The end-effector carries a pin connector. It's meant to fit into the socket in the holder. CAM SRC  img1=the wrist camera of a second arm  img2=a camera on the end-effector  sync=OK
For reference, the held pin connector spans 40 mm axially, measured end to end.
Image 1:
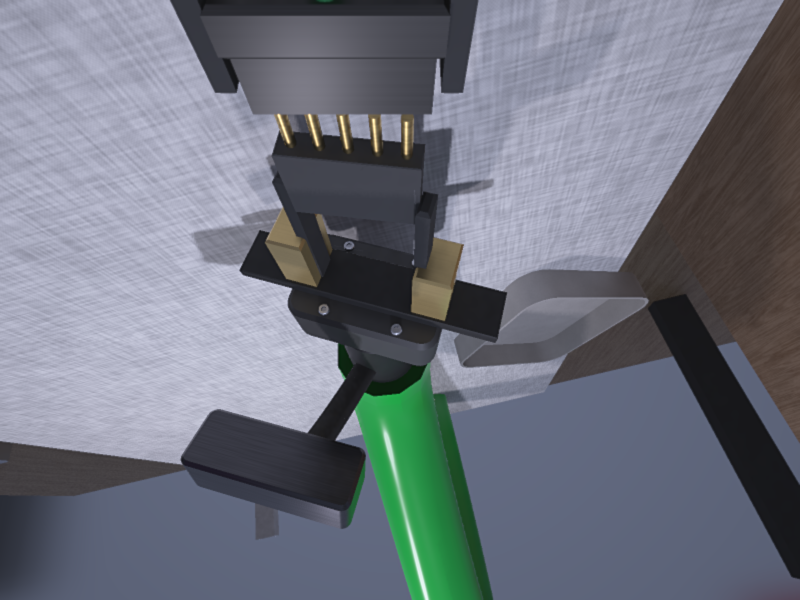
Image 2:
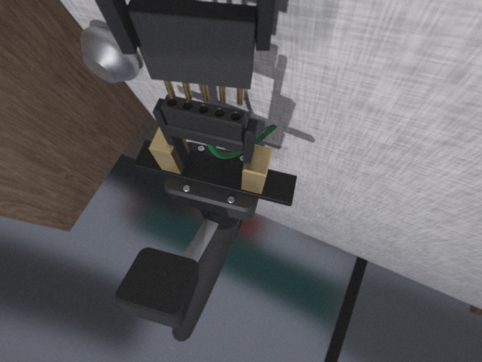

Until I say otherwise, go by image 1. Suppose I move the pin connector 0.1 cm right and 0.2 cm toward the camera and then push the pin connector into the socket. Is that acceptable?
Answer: No. Roll the pin connector 7.5 deg clockwise, as seen from its tail end. Then make that move, and slide it straight in.
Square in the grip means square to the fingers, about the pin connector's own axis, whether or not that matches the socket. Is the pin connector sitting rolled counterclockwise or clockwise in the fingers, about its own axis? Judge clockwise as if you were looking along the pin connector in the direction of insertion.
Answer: Clockwise
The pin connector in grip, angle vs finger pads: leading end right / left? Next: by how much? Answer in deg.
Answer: 1.0 deg right
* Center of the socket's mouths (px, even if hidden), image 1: (343, 102)
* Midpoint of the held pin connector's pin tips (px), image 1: (341, 111)
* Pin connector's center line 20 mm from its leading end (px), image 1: (351, 166)
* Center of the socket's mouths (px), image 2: (203, 108)
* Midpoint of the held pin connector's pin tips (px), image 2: (206, 99)
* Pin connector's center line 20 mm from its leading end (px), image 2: (200, 62)
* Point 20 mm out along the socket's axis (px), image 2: (197, 76)
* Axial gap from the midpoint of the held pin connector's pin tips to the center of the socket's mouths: 0.5 cm
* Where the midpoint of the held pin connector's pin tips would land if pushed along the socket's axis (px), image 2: (207, 105)
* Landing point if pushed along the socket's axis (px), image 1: (339, 95)
